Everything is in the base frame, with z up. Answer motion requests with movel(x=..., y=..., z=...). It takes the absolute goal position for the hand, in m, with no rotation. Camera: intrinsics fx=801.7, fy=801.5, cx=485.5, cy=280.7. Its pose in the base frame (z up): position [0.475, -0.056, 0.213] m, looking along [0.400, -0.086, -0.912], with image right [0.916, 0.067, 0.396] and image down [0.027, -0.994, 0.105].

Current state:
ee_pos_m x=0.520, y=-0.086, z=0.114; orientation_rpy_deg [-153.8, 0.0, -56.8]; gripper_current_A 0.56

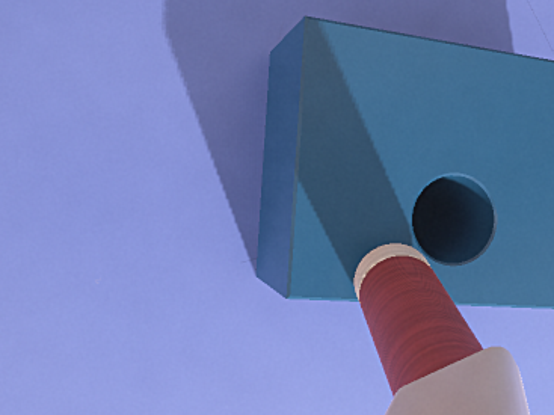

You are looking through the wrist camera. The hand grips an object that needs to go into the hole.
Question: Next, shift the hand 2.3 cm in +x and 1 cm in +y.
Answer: movel(x=0.543, y=-0.076, z=0.114)

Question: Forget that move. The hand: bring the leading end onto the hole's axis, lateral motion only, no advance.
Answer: movel(x=0.535, y=-0.073, z=0.114)
